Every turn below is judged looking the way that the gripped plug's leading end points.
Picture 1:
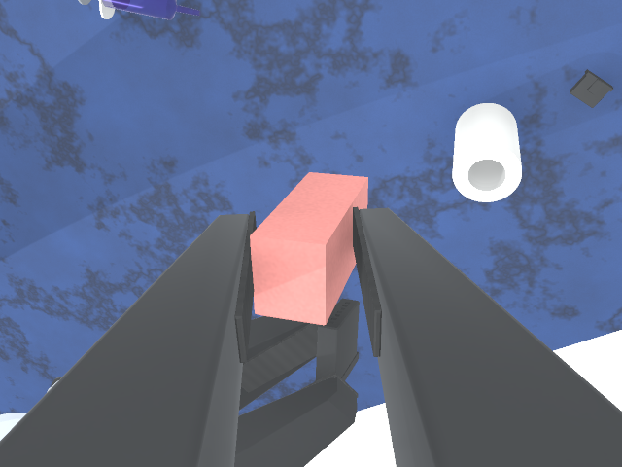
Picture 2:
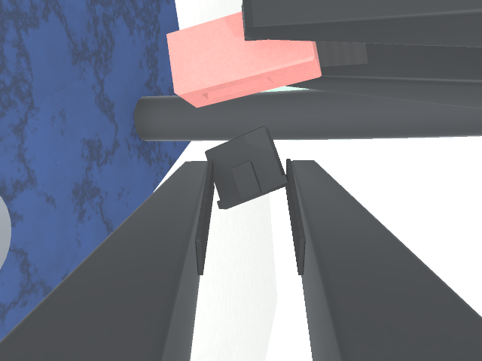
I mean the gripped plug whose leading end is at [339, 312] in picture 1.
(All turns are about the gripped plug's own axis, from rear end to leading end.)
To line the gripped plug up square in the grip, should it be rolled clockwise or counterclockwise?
clockwise
